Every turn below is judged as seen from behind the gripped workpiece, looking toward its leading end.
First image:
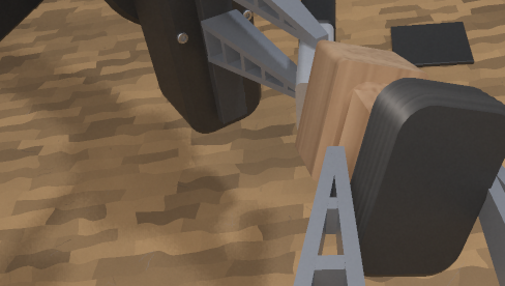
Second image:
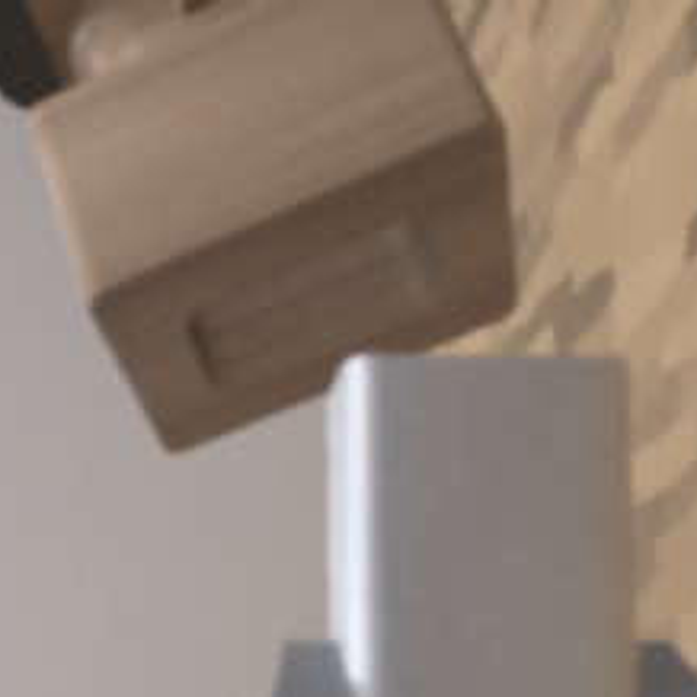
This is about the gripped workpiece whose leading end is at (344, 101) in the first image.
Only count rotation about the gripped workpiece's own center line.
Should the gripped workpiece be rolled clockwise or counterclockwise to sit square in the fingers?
Counterclockwise

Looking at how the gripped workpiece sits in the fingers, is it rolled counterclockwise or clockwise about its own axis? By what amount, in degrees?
Clockwise, 12 degrees
